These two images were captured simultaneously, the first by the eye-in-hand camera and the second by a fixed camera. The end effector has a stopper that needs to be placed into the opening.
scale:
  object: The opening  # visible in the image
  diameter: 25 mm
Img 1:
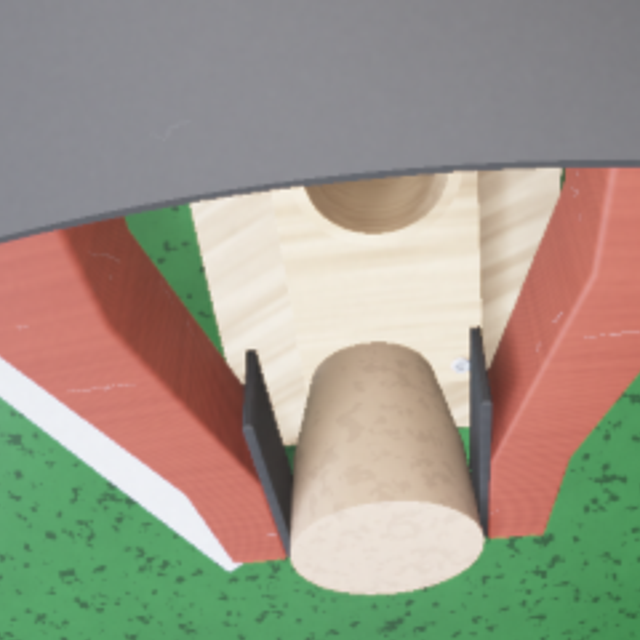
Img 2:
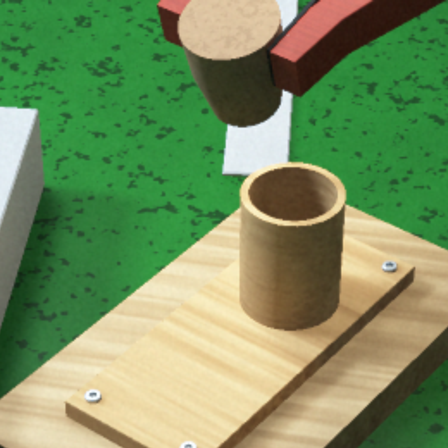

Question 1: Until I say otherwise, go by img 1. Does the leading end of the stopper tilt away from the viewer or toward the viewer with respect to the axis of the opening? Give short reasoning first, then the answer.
If it were straight, the stopper would be seen about 34° from end-on
It's seen about 51° from end-on
Its tail end leans 51 - 34 = 17° away from the viewer, so its leading end points toward the viewer
=> toward
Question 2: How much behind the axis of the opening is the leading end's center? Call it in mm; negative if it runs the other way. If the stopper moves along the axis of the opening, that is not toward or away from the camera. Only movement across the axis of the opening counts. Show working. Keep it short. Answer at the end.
Img 1: leading end at [372, 382], opening at [375, 171]
Img 2: leading end at [247, 100], opening at [293, 193]
Let g be the gap along the axis, d the offset away from img 1's camera, and s the offset to the right in img 1
s ≈ -2.1 mm
In img 1 it looks 31.2 mm out along the axis: 0.36 g + 0.93 d + 0.02 s = 31.2
In img 2 it looks 23.4 mm out along the axis: 0.8 g - 0.48 d - 0.36 s = 23.4
Solving: g = 39.3 mm, d = 18.4 mm
=> 18.4
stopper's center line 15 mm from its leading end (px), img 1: [379, 465]
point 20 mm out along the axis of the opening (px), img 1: [378, 216]
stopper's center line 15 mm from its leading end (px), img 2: [237, 59]
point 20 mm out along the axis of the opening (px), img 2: [295, 133]
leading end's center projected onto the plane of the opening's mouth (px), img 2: [245, 221]
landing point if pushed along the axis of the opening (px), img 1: [367, 263]
